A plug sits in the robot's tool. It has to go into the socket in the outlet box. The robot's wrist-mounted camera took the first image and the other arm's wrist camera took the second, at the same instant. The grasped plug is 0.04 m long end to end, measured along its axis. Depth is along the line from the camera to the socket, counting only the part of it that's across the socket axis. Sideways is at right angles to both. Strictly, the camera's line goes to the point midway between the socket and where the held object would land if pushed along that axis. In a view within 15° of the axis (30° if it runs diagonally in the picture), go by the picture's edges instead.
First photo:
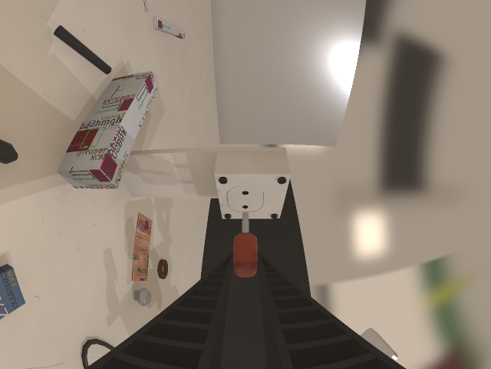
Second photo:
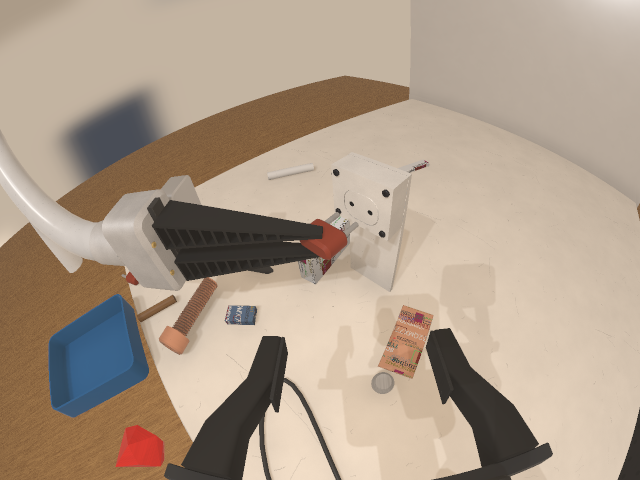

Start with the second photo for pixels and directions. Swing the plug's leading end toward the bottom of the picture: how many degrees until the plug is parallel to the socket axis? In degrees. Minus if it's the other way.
0.0
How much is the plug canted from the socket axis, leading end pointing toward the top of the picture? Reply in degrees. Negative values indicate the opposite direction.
0.0
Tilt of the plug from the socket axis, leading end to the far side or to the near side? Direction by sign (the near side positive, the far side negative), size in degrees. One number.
0.0
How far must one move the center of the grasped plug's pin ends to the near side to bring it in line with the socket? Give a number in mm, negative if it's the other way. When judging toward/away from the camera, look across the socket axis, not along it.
-0.1
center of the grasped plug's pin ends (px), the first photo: (245, 219)
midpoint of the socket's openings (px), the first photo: (245, 200)
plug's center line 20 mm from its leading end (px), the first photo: (245, 244)
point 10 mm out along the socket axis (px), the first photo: (245, 211)
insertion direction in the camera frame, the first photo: [0.00, -0.77, 0.64]
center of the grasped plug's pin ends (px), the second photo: (347, 218)
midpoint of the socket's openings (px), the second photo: (360, 208)
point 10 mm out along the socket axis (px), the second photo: (353, 214)
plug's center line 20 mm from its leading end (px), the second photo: (330, 232)
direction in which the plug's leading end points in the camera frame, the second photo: [0.69, -0.55, 0.47]
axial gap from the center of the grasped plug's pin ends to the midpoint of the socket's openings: 17.3 mm
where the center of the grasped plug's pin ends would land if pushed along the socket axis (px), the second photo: (360, 208)
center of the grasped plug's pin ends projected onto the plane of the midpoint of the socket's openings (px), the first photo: (245, 200)
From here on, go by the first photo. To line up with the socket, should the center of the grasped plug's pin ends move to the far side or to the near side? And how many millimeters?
0.1 mm to the near side
